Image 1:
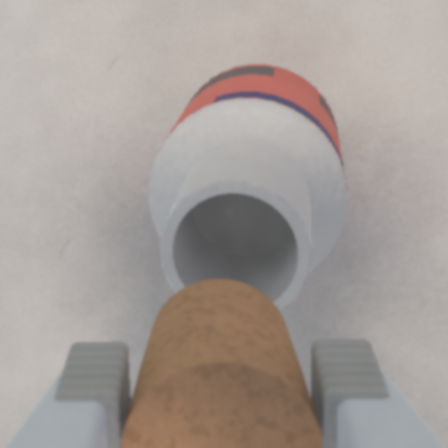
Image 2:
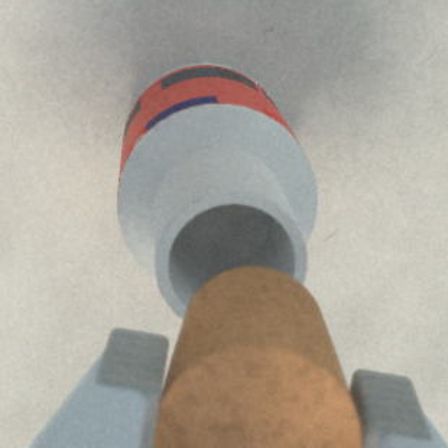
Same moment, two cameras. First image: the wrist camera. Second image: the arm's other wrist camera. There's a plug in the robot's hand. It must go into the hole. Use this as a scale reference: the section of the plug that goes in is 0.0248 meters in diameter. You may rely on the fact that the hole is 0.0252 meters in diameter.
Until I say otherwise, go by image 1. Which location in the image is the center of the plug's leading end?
(219, 344)

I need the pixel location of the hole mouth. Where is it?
(234, 253)

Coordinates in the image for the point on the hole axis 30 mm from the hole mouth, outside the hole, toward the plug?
(221, 319)

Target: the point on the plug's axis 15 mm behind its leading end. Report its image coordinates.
(220, 392)

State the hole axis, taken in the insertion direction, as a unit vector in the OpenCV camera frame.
[0.14, -0.19, 0.97]

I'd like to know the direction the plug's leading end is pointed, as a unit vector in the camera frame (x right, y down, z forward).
[0.04, -0.19, 0.98]

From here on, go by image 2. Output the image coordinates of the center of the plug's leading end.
(253, 333)

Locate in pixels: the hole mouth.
(232, 265)

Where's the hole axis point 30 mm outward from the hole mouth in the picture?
(248, 336)

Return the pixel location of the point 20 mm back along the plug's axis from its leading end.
(255, 398)

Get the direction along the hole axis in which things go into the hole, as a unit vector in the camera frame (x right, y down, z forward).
[-0.06, -0.21, 0.97]

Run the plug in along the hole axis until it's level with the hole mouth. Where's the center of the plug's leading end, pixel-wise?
(233, 253)

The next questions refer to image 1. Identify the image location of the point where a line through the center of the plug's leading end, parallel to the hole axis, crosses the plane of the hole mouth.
(235, 265)

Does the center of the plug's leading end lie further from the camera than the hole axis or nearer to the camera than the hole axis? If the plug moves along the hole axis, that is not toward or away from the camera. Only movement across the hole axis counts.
Further
